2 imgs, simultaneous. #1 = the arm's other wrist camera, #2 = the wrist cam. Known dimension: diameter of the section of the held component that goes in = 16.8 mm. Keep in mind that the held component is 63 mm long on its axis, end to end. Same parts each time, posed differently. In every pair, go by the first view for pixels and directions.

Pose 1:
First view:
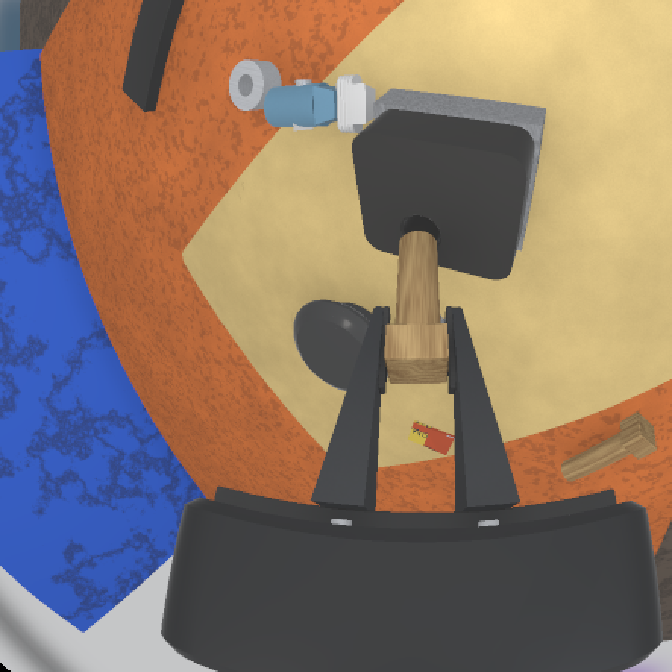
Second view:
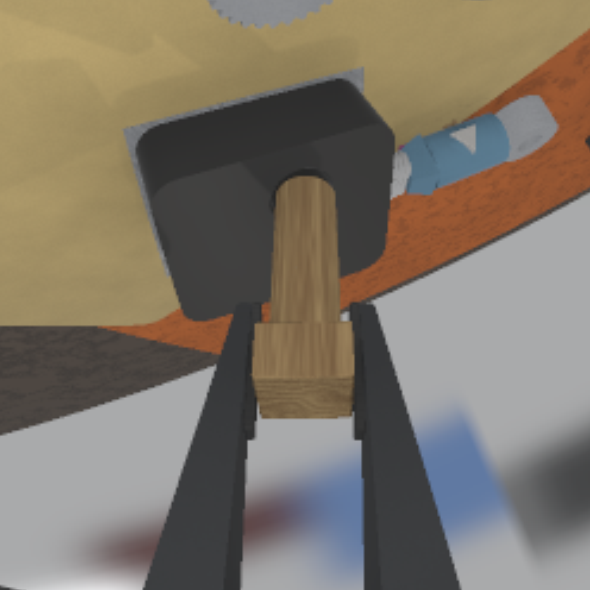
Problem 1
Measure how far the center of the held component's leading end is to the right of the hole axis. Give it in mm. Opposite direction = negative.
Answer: 1.6
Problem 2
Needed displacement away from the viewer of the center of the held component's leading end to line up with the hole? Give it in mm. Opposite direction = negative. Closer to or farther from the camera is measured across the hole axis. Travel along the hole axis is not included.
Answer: -2.6
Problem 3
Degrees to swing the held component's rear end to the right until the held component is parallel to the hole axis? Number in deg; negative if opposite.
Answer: -20

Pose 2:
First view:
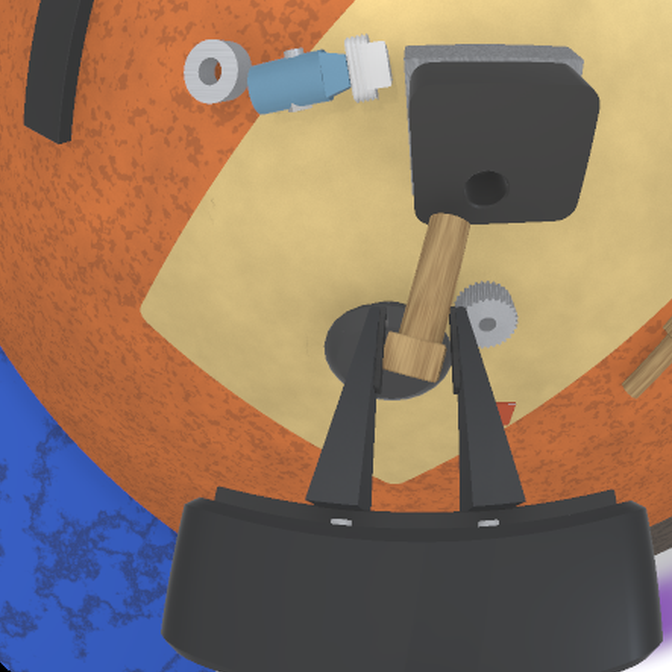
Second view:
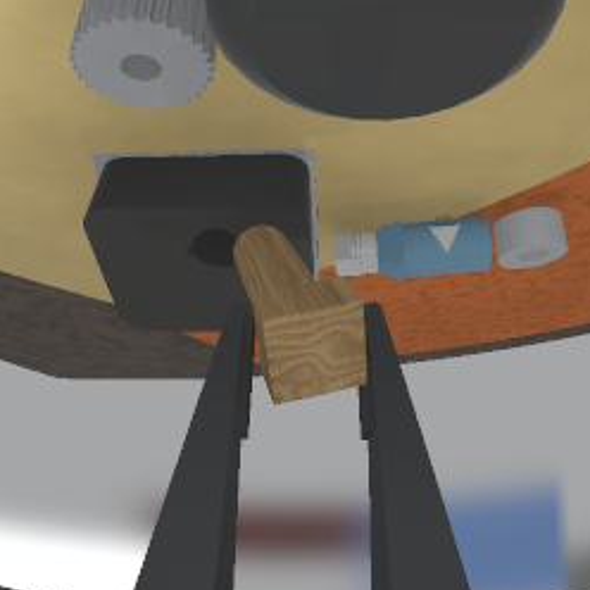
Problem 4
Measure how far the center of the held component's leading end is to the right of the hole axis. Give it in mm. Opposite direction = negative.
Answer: -16.8
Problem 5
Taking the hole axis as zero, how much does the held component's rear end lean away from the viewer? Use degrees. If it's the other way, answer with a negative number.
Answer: 25
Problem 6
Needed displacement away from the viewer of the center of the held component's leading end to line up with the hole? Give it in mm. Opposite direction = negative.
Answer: -6.3
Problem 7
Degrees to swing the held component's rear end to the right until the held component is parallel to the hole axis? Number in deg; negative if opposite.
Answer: 20

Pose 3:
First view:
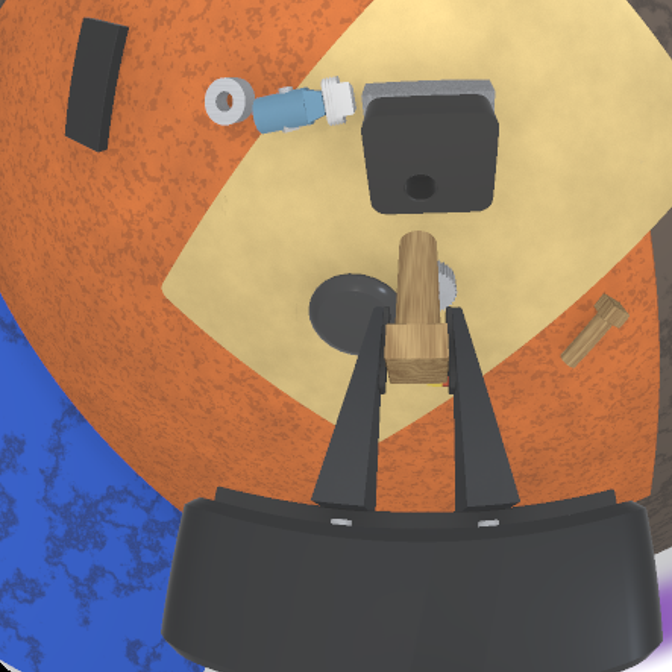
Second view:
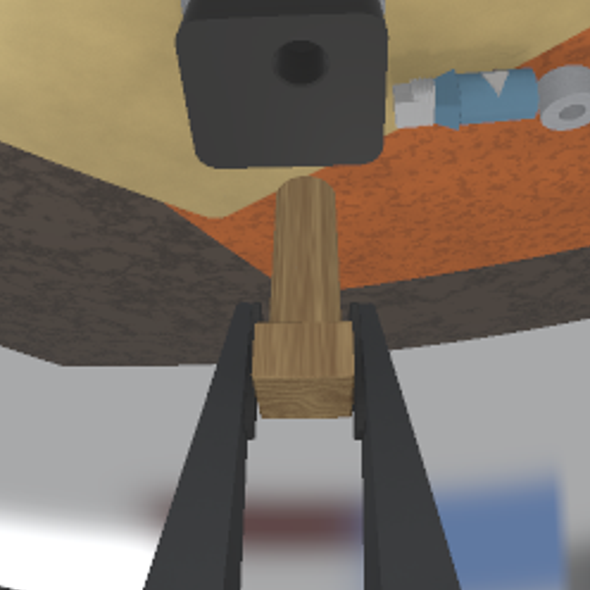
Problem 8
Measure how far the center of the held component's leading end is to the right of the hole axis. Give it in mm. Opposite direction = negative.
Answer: -1.5
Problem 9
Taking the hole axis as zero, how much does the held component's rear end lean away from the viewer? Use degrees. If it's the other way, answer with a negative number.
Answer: 0
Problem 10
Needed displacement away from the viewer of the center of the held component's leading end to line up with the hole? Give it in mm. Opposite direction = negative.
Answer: 10.0
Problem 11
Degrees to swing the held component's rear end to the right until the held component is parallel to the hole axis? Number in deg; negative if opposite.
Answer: 0

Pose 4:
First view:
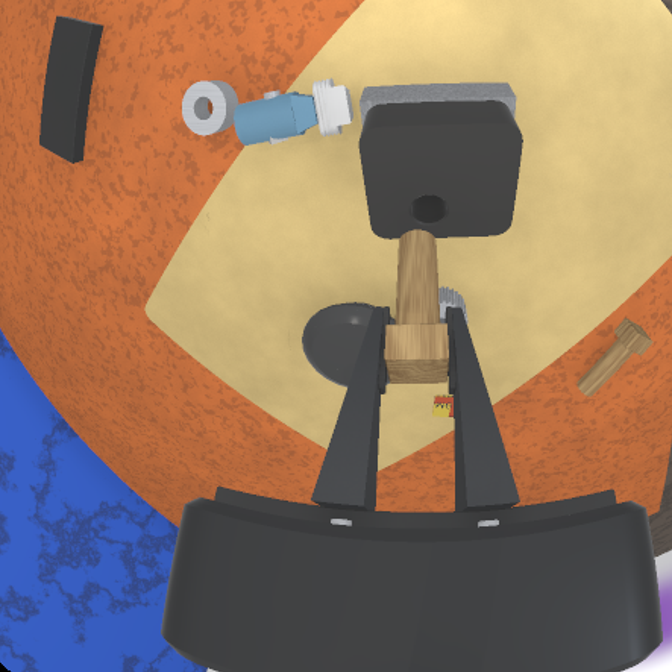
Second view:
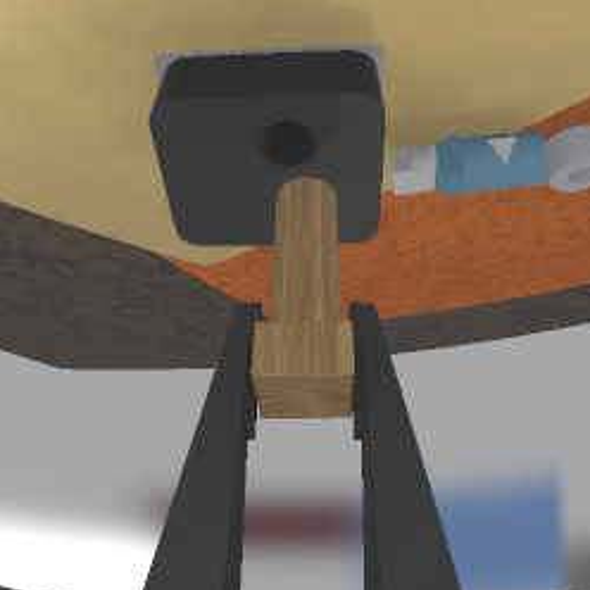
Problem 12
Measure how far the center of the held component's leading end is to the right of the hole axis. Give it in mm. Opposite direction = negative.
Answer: -5.6
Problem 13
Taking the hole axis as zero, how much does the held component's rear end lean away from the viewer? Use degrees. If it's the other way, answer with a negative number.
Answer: 1
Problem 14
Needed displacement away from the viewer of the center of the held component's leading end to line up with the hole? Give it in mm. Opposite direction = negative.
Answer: 0.7
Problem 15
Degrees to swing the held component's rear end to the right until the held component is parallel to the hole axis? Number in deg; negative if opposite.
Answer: 0
